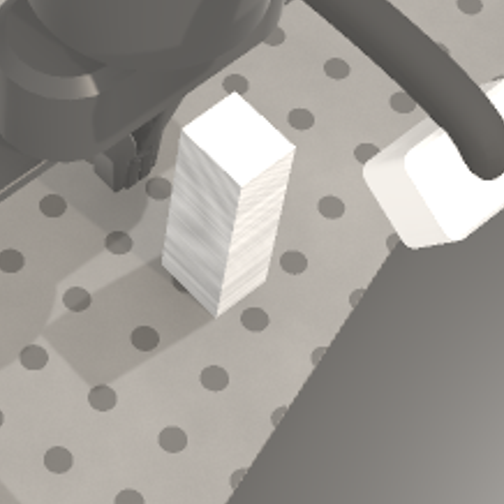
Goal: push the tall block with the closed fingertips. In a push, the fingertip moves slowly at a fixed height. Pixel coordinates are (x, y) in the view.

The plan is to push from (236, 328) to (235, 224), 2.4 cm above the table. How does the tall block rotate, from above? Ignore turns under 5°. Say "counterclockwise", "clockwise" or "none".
counterclockwise
